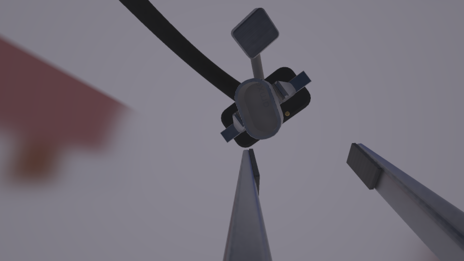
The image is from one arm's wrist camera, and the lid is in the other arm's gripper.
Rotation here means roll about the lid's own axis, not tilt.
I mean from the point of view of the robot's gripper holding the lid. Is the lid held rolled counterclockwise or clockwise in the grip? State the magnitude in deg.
17° counterclockwise
